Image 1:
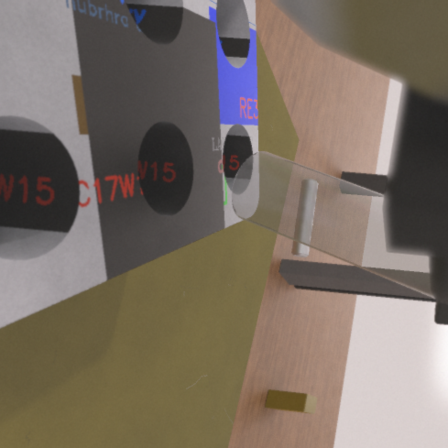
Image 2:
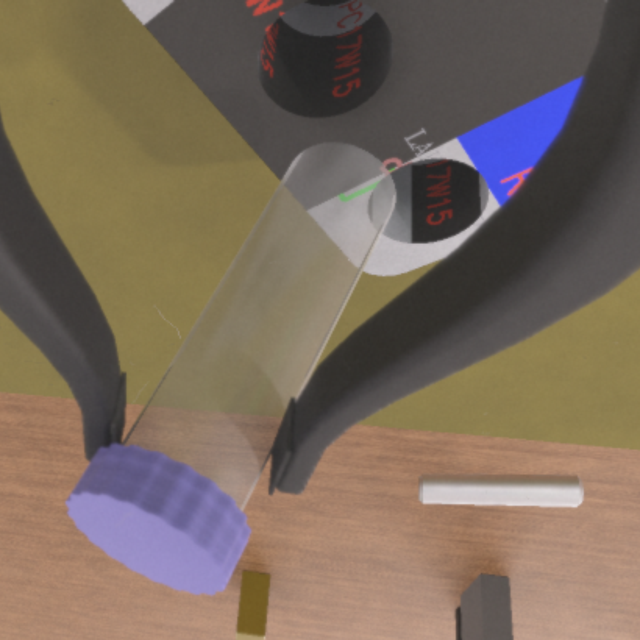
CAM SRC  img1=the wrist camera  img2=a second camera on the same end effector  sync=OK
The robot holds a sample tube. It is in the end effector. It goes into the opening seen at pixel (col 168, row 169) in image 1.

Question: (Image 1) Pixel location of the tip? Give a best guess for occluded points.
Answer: (253, 185)
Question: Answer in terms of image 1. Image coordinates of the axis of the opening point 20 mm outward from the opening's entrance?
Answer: (234, 175)
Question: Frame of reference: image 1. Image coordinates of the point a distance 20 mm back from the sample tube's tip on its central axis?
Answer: (305, 205)
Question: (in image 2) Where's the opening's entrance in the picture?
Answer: (323, 61)
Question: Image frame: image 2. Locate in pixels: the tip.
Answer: (341, 188)
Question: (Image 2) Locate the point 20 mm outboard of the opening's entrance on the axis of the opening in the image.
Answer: (318, 126)
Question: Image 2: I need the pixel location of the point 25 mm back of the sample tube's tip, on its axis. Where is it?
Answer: (297, 267)
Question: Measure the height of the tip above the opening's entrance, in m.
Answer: 0.0183
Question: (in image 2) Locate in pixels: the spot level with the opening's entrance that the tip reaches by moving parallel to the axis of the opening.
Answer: (344, 130)
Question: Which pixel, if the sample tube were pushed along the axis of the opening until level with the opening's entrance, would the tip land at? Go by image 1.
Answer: (200, 180)
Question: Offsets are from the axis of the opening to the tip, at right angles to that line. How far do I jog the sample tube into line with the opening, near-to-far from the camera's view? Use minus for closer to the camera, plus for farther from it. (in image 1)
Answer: -18.0 mm
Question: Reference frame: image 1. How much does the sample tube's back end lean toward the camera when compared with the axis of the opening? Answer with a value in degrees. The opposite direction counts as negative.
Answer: 11
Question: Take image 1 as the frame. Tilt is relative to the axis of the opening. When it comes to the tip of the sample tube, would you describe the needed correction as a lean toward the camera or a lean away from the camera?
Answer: Toward
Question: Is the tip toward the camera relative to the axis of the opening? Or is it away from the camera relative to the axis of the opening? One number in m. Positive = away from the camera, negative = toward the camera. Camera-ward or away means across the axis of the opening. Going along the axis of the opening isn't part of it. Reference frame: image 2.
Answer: 0.0174
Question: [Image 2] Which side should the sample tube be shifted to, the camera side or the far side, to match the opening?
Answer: The camera side, 17.4 mm.
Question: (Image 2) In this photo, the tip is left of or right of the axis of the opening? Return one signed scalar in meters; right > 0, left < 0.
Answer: 0.0054
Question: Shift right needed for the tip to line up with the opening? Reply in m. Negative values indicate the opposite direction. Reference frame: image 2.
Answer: -0.0054
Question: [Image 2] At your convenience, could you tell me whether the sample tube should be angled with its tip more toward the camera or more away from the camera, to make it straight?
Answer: Toward
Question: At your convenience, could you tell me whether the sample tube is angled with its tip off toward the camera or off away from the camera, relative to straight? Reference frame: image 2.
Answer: Away
